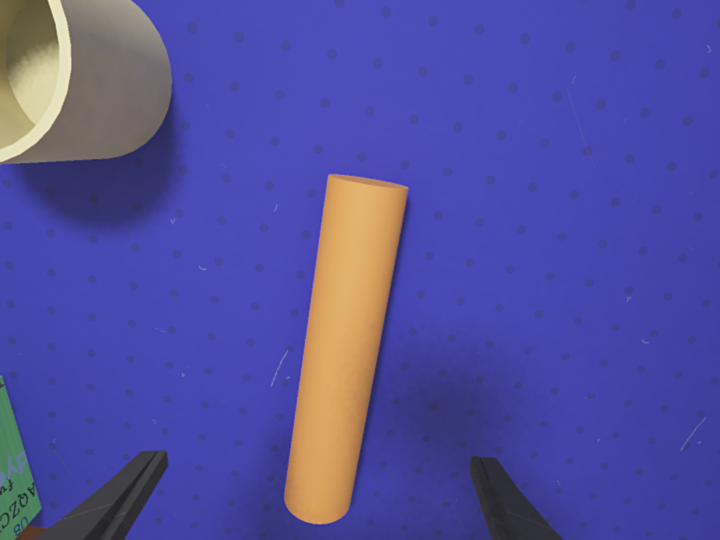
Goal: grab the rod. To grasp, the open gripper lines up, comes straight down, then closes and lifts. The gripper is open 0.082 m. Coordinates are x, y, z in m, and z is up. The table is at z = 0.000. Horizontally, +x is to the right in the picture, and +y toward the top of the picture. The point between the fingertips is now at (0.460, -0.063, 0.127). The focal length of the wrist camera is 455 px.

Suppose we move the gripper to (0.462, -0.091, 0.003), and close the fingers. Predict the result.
It's held firmly, and lifts cleanly.

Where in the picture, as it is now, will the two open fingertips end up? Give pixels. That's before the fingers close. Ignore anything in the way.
(269, 351) and (417, 353)

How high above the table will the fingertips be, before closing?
0.003 m
